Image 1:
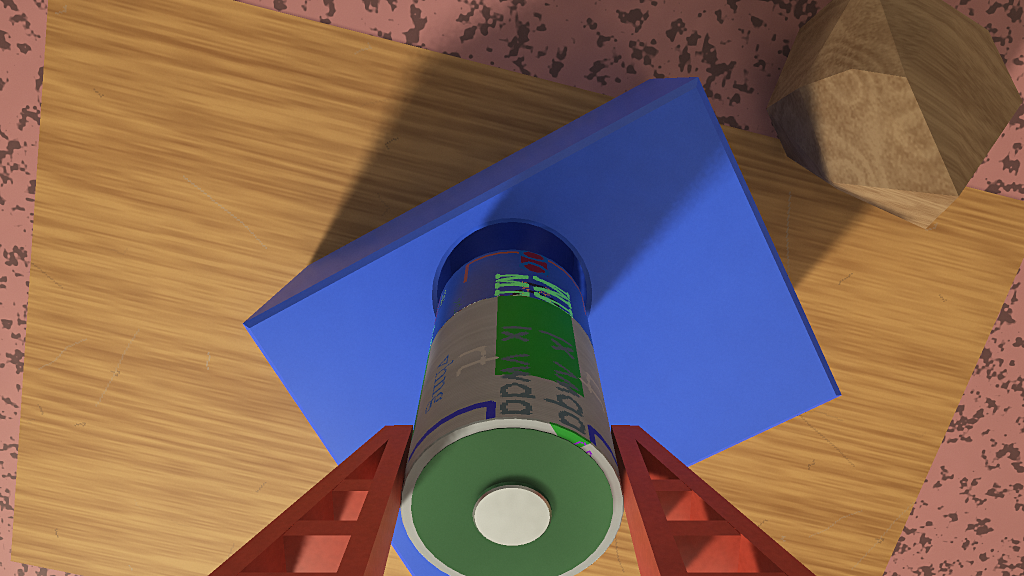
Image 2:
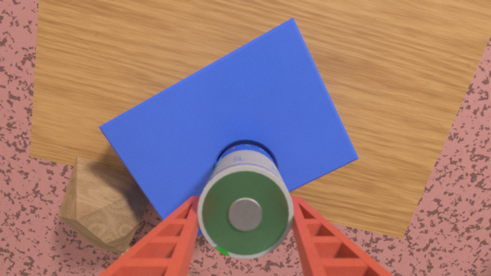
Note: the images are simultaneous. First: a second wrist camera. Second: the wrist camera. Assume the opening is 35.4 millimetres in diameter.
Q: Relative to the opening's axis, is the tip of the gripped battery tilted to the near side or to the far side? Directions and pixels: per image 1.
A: Near side
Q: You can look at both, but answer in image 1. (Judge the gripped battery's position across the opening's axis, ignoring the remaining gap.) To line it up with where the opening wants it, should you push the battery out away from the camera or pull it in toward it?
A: Pull in
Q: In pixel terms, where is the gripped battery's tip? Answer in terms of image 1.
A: (511, 317)
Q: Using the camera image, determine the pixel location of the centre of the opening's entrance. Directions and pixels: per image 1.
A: (512, 297)
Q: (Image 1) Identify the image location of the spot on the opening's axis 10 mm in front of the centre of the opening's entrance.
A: (512, 310)
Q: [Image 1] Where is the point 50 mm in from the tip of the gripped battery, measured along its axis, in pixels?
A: (512, 462)
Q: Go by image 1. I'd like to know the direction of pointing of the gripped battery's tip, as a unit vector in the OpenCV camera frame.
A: [0.00, -0.43, 0.90]
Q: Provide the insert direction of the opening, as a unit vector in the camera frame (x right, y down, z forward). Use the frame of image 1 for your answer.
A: [0.00, -0.27, 0.96]
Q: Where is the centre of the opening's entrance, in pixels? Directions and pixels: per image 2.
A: (245, 171)
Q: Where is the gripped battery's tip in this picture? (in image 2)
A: (245, 174)
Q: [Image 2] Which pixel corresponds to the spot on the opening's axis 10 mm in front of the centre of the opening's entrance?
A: (245, 178)
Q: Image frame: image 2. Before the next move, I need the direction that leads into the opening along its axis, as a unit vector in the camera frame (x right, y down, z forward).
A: [0.00, -0.27, 0.96]
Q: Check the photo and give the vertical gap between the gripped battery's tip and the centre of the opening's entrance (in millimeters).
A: 9 mm
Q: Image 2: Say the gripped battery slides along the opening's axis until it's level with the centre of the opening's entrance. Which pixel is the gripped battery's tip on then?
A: (245, 168)
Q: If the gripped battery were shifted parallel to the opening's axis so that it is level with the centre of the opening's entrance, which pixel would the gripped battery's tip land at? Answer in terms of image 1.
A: (511, 305)
